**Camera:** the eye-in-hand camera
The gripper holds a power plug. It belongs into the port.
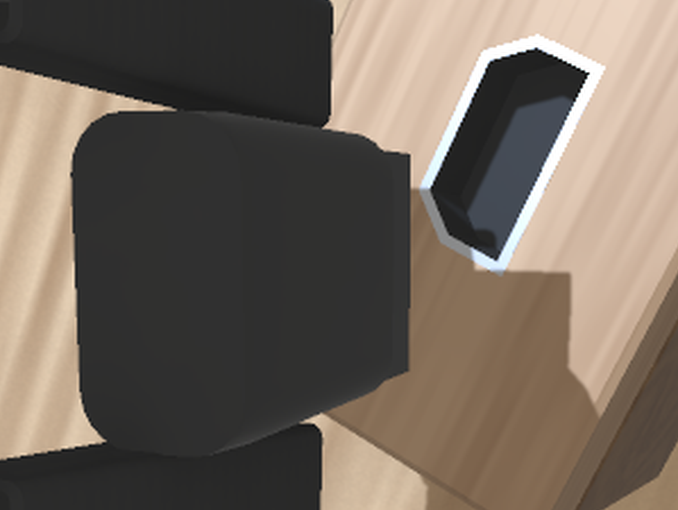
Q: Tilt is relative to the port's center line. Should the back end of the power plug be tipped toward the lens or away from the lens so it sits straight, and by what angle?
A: Away from the lens, 6.4°

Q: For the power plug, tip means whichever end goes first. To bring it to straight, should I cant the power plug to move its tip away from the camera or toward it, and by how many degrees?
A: Tip toward the camera, 6.4°

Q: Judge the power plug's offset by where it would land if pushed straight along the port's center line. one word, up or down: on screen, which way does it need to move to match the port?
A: up

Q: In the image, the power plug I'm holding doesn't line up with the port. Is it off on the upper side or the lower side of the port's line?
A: lower

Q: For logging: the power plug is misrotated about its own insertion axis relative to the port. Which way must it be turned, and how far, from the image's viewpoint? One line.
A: clockwise 25.4 degrees

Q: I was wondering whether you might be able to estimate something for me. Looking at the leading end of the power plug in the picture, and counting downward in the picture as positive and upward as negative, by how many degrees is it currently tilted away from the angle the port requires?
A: -3.0°

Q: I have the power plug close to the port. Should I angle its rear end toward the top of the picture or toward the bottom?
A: Top

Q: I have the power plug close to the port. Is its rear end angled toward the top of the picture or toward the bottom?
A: Bottom

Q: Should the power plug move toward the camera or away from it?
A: toward

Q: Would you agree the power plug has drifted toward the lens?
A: No

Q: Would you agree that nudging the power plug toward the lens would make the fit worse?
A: No
